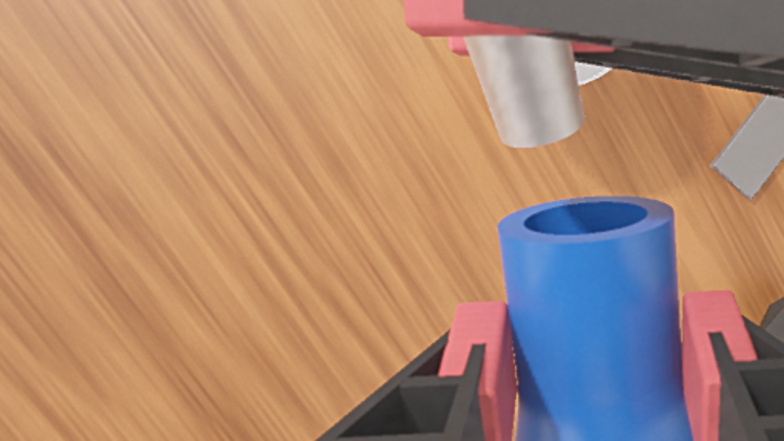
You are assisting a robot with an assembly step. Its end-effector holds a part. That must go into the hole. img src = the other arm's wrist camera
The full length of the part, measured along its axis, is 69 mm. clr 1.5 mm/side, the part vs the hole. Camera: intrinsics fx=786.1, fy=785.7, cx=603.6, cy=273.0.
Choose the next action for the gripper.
Tilt the part's back end 8° right and 15° away from the camera, pivoting on its tip. Move the part 4 mm right and 4 mm away from the camera. Then slide it straight in.

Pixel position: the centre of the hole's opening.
(585, 217)

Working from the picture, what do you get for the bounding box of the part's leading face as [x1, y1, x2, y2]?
[500, 108, 584, 147]

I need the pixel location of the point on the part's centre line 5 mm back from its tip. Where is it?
(530, 84)

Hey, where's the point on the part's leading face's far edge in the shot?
(540, 111)

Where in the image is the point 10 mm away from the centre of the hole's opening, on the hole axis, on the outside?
(578, 133)

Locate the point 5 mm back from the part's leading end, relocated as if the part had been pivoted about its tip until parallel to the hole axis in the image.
(537, 80)

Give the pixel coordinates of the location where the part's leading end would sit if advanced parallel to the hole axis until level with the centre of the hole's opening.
(553, 229)
